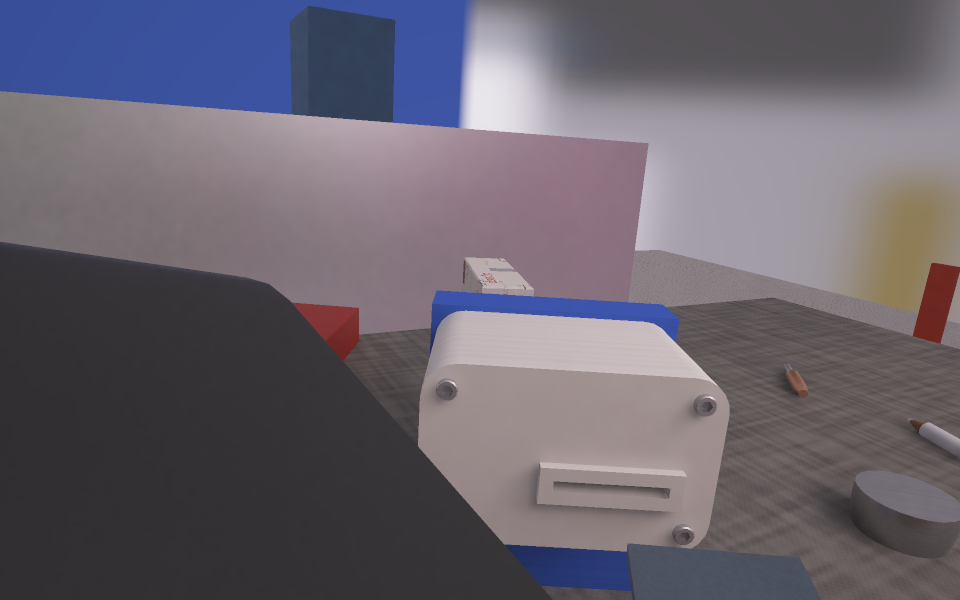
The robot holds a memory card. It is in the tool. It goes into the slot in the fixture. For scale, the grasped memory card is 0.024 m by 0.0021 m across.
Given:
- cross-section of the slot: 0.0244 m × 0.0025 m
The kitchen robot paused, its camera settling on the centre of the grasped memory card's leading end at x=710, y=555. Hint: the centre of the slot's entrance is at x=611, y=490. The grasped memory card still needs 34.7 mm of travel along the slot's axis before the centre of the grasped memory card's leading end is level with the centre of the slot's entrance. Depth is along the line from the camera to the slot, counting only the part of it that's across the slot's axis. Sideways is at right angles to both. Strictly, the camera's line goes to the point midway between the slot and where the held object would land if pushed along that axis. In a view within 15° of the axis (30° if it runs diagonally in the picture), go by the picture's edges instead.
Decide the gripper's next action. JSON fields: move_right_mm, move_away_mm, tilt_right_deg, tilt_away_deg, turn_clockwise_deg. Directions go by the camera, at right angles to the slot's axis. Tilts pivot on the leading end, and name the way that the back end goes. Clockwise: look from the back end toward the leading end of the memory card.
{"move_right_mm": -10.8, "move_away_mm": 7.3, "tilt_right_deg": 8, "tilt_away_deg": 0, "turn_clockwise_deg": 4}
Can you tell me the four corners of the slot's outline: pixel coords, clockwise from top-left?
x=553, y=481, x=670, y=488, x=668, y=499, x=552, y=492
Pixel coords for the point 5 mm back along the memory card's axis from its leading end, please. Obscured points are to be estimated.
x=718, y=580
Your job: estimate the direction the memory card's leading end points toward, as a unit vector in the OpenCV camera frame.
[0.14, -0.30, 0.94]
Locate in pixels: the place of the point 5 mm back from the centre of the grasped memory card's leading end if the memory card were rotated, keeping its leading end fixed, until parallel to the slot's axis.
x=724, y=579
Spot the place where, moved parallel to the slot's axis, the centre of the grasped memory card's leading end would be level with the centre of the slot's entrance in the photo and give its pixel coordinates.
x=647, y=441
